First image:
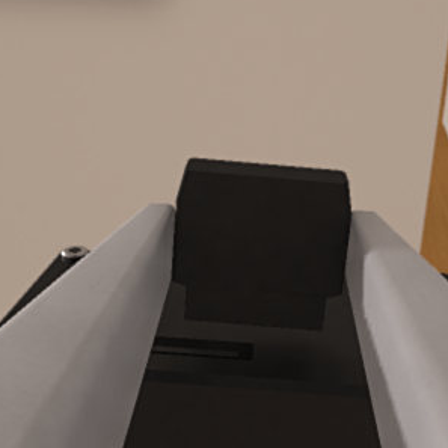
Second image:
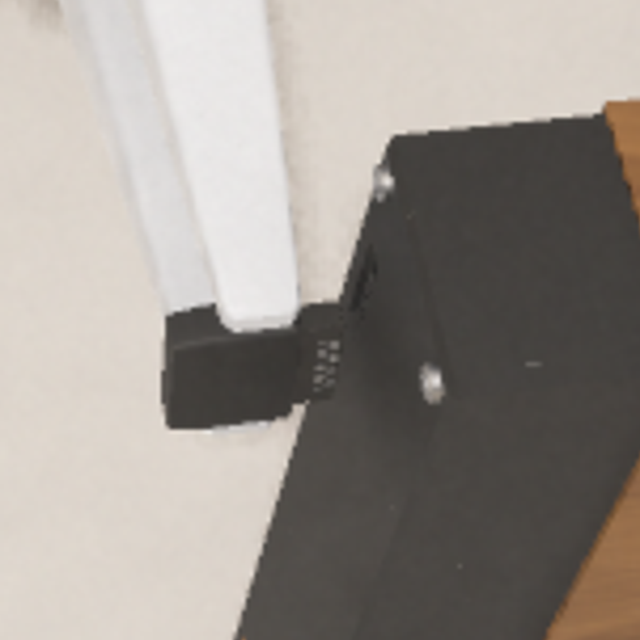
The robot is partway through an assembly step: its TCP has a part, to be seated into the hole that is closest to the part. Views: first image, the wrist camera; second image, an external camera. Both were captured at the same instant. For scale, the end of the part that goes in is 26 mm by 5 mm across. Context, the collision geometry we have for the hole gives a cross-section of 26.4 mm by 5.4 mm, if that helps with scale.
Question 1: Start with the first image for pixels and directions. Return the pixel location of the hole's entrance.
[182, 346]
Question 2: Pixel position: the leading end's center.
[253, 318]
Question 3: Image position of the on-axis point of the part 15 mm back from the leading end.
[260, 245]
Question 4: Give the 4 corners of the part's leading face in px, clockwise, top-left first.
[186, 306], [320, 317], [322, 332], [183, 320]
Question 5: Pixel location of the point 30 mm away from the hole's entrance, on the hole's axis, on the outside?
[184, 192]
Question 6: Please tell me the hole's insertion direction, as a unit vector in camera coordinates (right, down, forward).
[-0.04, 0.98, 0.19]
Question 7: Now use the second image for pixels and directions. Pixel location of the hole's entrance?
[362, 290]
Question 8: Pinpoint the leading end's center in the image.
[335, 350]
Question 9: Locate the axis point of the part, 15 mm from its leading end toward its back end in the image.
[250, 362]
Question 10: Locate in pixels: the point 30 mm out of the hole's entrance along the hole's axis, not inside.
[190, 309]
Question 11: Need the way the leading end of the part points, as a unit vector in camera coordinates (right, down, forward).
[0.99, -0.11, 0.12]
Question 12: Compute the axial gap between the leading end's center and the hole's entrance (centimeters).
0.38
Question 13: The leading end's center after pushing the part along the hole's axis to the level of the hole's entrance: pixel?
[357, 347]
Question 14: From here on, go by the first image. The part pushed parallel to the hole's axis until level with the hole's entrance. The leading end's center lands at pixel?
[252, 337]
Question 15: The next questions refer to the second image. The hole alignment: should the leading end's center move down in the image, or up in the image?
up
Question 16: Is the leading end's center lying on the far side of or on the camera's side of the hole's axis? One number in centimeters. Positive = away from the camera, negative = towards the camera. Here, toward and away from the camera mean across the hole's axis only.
0.95
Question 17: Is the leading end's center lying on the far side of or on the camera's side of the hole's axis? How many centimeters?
0.95 cm to the far side
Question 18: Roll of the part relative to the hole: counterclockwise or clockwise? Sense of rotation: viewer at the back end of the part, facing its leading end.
counterclockwise
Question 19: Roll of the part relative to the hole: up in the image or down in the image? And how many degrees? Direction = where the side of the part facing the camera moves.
4° up
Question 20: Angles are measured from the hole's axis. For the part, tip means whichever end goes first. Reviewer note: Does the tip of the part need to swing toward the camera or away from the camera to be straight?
The tip needs to swing 3° away from the camera.
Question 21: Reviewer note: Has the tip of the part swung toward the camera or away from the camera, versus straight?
The tip has swung 3° toward the camera.
